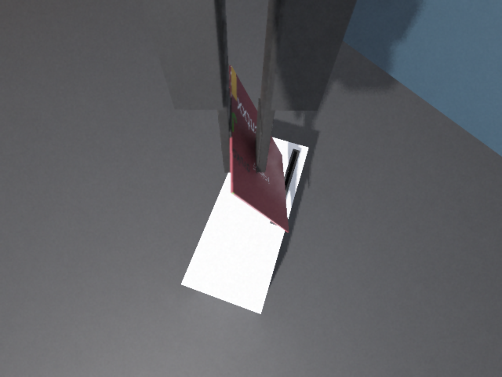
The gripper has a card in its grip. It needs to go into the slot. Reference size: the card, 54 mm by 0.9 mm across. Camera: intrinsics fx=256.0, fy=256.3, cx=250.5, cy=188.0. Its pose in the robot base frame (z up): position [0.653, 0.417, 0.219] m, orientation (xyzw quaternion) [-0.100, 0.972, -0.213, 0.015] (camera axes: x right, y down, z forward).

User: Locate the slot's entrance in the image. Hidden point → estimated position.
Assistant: [286, 183]
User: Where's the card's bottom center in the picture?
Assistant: [284, 191]
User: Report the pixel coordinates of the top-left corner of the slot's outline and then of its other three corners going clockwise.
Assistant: [294, 150], [297, 151], [276, 220], [273, 219]
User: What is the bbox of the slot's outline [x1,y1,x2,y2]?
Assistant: [273, 150, 297, 220]
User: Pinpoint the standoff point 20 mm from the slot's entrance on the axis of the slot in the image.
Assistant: [290, 169]
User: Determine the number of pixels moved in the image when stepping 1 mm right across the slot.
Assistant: 1.4
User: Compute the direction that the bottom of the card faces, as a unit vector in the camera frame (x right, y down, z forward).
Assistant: [0.35, 0.30, 0.89]
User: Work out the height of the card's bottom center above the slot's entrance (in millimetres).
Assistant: 5.2 mm
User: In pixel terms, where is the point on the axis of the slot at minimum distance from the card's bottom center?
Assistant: [287, 179]
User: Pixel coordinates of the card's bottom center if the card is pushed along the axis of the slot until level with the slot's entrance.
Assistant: [283, 194]
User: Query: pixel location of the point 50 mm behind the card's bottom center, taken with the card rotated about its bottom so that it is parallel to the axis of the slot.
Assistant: [298, 149]
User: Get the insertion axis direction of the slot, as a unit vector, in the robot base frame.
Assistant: [0.00, 0.00, -1.00]
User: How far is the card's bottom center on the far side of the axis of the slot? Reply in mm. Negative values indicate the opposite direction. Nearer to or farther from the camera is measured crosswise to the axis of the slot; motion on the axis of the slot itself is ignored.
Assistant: -9.0
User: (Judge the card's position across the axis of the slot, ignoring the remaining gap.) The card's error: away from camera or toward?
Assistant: Toward the camera.
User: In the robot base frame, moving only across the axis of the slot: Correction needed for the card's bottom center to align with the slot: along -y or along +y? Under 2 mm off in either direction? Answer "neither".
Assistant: -y
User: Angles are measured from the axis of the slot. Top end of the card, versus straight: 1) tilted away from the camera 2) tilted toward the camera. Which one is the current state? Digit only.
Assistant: 2
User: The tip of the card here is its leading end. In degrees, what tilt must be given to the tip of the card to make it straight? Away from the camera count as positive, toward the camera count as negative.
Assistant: -13°
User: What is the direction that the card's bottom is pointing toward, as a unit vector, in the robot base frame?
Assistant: [-0.33, -0.16, -0.93]
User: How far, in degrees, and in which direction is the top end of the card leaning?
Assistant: 18° to the left
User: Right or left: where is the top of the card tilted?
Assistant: left
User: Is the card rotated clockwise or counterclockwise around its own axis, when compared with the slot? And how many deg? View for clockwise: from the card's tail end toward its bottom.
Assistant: Counterclockwise, 20 degrees
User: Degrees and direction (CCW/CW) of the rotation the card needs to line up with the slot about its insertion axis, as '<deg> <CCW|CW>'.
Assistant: 20 CW
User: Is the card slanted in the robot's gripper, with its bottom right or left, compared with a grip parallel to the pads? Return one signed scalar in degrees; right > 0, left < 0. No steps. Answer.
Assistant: 22
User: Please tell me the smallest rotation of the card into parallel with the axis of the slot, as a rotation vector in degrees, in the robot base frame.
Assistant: [10, -20, 0]
